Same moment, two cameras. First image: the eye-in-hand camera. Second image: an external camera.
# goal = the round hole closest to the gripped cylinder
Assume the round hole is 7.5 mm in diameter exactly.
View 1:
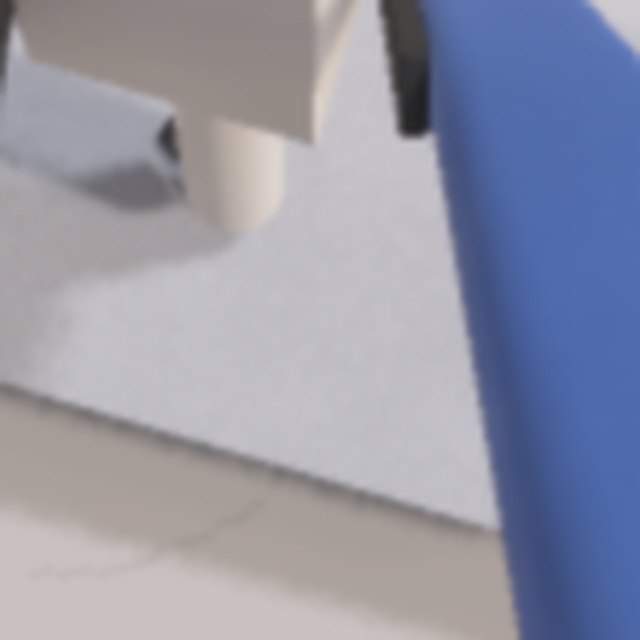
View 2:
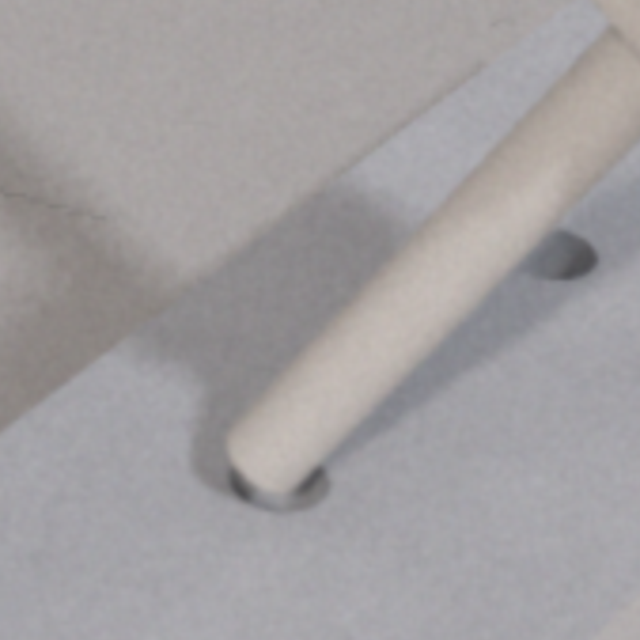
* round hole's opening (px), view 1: [208, 157]
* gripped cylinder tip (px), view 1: [234, 186]
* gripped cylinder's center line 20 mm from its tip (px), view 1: [227, 103]
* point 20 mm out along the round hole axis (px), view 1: [206, 249]
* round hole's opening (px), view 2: [279, 480]
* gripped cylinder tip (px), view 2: [260, 459]
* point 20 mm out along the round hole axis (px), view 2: [310, 244]
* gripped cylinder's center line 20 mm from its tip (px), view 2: [431, 283]
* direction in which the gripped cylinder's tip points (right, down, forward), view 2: [-0.50, 0.46, 0.74]
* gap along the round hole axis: 2.7 mm
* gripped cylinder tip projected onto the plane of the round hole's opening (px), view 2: [257, 490]
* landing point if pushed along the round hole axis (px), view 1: [234, 174]
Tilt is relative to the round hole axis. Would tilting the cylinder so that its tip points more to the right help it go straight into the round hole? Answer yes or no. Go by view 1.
no
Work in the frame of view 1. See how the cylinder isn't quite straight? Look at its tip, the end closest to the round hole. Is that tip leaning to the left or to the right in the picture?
Right
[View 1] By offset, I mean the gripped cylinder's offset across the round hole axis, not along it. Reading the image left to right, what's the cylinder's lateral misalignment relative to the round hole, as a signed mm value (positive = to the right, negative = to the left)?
+1.7 mm
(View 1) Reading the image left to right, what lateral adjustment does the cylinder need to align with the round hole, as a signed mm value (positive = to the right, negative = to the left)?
-1.7 mm
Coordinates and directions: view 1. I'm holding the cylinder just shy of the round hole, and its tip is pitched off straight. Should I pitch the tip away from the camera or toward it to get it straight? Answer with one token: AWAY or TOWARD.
TOWARD
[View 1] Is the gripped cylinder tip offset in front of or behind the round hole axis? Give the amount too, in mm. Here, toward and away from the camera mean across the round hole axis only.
1.2 mm behind
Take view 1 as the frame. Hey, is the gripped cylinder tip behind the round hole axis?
yes
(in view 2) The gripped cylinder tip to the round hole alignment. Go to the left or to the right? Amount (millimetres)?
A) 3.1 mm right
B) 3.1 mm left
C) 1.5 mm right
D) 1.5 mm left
C
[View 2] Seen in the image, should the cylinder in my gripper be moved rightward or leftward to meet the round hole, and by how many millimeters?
Rightward, 1.5 mm
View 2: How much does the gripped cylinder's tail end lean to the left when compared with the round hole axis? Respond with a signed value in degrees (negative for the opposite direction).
-30
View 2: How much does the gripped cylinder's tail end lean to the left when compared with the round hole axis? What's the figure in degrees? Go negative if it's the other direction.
-30
